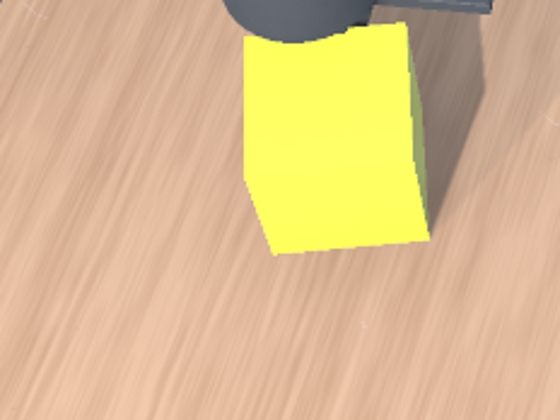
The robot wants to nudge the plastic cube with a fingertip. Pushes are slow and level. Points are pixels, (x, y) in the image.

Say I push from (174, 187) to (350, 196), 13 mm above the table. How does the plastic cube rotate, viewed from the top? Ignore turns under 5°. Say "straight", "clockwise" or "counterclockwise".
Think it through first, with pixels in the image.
In the image, it goes mostly right.
The center of mass is at (338, 140). Projected to the push's height, it's at (344, 162).
The push's line passes below the center of mass.
Pushing right, below the center of mass, turns it counterclockwise.
Answer: counterclockwise
